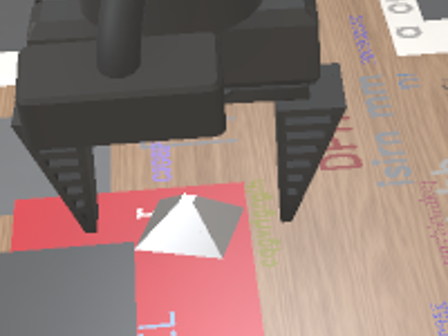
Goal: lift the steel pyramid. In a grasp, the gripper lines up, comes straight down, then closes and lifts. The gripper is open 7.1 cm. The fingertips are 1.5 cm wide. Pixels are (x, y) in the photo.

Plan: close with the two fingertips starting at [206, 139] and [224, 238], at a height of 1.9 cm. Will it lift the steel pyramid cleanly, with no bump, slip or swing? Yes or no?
No
